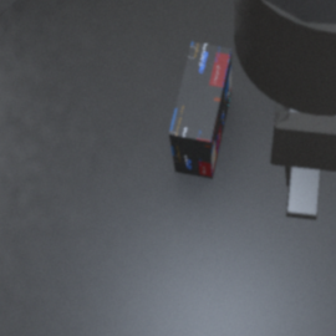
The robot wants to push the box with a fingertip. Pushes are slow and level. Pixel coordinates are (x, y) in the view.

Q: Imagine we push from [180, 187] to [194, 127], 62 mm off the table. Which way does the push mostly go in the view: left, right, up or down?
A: up

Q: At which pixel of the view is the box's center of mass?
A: [202, 112]

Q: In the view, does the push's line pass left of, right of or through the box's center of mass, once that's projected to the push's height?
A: Through it

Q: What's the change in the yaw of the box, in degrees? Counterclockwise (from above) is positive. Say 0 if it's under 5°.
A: 0
